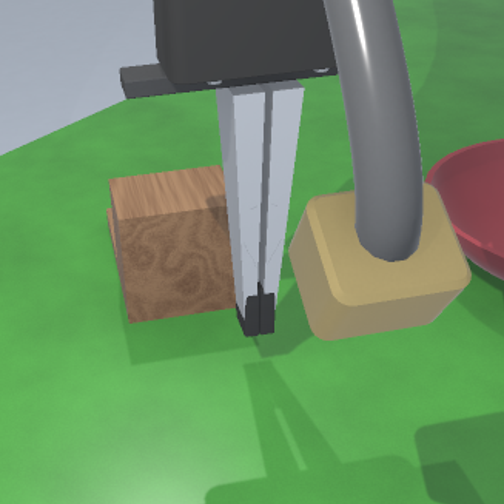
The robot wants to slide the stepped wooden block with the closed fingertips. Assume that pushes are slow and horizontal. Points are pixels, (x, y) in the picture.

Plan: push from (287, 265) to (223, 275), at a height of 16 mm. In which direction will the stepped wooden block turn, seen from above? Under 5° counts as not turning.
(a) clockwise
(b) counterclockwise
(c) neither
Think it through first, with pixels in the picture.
In the picture, it goes mostly left.
The center of mass is at (172, 241). Projected to the push's height, it's at (172, 252).
The push's line passes below the center of mass.
Pushing left, below the center of mass, turns it clockwise.
Answer: a
